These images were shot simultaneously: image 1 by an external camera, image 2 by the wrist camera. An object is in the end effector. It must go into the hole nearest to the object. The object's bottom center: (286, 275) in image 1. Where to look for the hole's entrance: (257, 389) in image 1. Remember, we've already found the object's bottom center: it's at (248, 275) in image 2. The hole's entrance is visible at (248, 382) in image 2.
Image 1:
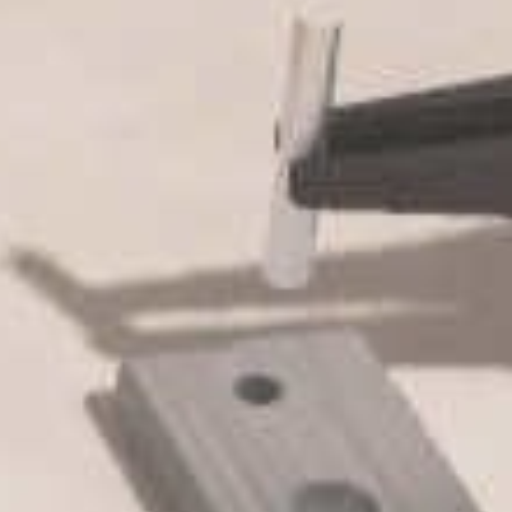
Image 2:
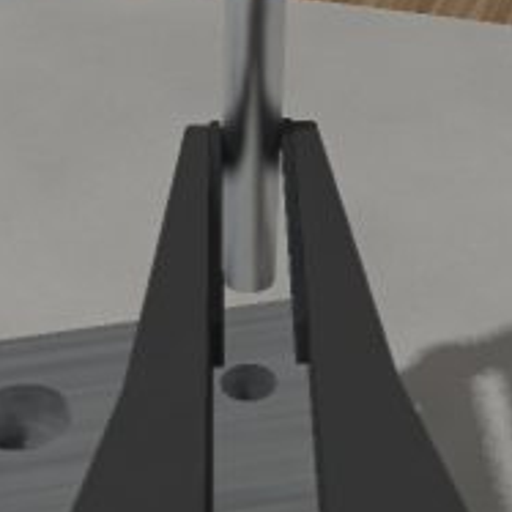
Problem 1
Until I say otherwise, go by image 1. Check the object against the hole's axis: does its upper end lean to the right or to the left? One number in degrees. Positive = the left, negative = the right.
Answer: -3

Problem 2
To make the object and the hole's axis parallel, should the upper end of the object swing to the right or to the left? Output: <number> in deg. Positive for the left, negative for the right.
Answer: 3

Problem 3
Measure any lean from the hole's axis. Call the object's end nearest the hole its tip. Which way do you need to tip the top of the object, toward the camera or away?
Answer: toward

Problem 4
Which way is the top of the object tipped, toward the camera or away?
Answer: away

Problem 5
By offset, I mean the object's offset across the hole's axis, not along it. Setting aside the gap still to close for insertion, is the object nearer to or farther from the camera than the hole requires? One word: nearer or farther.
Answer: farther
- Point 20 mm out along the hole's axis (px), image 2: (246, 239)
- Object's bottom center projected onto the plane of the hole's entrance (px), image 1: (278, 388)
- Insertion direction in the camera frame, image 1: [-0.04, 0.91, 0.42]
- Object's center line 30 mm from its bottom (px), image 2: (254, 36)
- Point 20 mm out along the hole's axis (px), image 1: (267, 257)
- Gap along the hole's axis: 17.1 mm
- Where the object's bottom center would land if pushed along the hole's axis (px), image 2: (249, 397)

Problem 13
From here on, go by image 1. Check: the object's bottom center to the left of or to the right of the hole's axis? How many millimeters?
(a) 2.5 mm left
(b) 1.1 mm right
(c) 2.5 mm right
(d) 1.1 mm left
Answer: c
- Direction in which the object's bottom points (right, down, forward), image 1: [-0.09, 0.92, 0.38]
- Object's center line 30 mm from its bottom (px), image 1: (312, 67)
